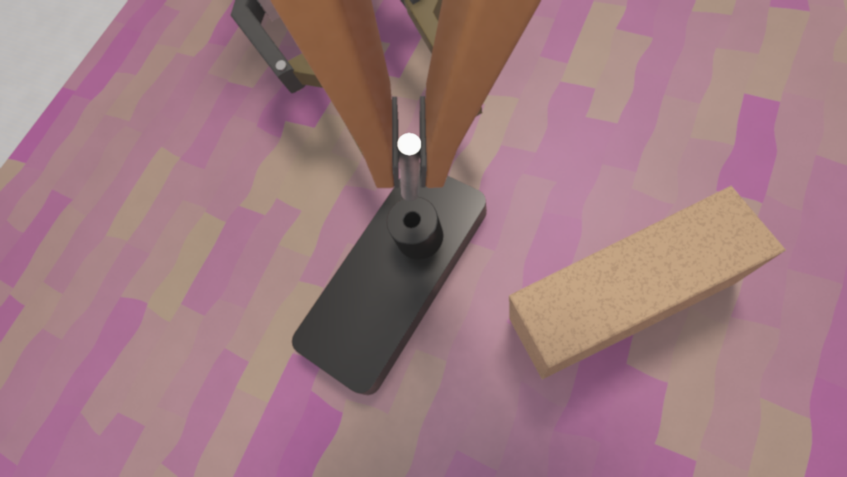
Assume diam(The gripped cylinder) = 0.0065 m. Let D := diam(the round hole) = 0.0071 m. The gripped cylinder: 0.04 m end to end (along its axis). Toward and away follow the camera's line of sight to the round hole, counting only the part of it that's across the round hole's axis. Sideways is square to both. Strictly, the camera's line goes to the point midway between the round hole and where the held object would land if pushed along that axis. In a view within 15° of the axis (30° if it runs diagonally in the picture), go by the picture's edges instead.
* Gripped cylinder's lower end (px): [410, 192]
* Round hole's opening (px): [411, 219]
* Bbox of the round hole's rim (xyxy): [403, 211, 420, 227]
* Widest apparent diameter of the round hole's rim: 17 px
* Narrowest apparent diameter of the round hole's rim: 16 px
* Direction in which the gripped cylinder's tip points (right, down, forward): [-0.02, 0.26, 0.97]
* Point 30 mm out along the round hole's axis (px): [395, 185]
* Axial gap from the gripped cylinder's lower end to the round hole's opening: 19.9 mm
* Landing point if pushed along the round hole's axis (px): [419, 214]

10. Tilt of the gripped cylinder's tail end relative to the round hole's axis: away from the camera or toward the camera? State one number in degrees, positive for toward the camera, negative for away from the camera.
+10

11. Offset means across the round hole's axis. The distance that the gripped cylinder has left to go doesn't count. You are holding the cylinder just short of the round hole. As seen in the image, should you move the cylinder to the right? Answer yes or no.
No

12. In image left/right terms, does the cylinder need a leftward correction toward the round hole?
Yes

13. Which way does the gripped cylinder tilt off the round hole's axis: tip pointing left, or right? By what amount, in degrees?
Left, 7 degrees

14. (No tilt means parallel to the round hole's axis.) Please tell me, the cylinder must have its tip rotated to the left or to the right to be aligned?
To the right.

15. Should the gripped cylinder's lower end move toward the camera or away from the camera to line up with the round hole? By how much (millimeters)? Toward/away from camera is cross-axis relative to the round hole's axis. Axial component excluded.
Toward, 0.5 mm
